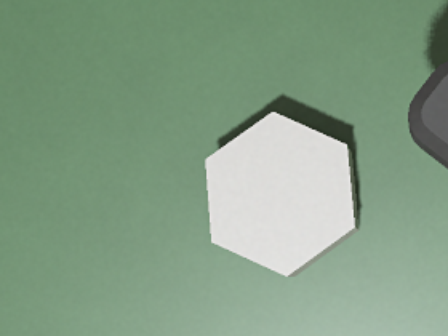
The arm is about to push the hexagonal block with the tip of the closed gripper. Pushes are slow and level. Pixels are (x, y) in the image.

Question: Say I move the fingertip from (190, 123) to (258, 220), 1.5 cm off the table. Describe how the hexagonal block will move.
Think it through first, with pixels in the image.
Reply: In the image, it goes mostly down.
The center of mass is at (284, 195).
The push's line passes left of the center of mass.
Pushing down, left of the center of mass, turns it counterclockwise.
Answer: It slides, and turns counterclockwise by about 35° (seen from above).
